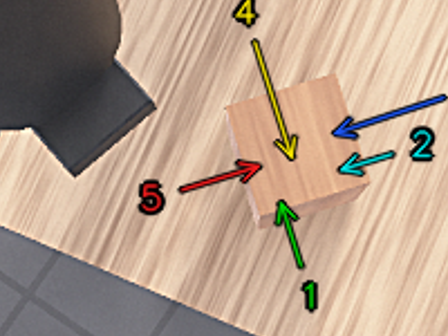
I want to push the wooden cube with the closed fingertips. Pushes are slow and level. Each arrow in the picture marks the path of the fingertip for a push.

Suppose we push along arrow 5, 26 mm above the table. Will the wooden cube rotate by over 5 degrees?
No.
